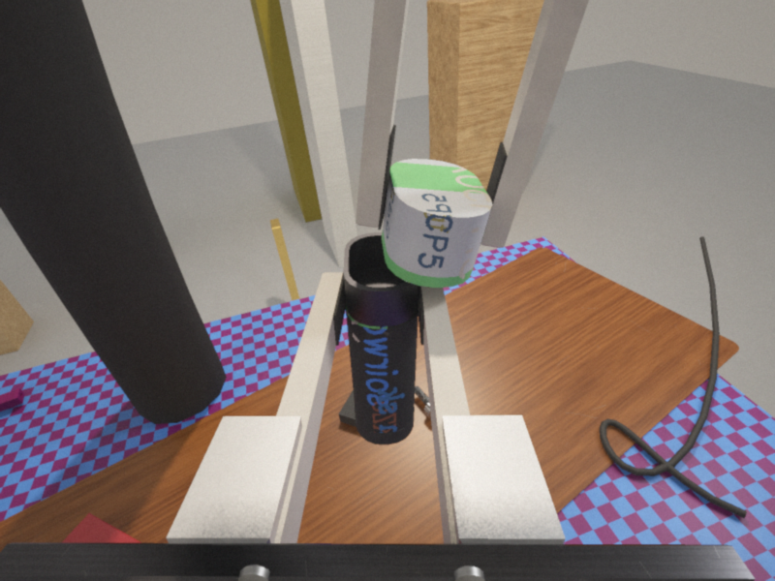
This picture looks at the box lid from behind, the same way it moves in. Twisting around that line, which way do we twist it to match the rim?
Clockwise.
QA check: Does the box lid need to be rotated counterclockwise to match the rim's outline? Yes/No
No
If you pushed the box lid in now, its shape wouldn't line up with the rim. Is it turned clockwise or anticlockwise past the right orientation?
It's turned anticlockwise past it.
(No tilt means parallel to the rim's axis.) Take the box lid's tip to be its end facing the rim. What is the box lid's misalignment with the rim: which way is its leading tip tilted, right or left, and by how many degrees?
Left, 8 degrees
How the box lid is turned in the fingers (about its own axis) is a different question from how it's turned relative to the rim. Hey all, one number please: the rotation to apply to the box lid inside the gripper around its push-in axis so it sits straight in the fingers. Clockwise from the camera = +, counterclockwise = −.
12°
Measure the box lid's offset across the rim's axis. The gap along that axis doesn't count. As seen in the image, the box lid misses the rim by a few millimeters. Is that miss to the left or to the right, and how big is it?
To the right, 17 mm
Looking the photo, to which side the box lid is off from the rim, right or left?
Right
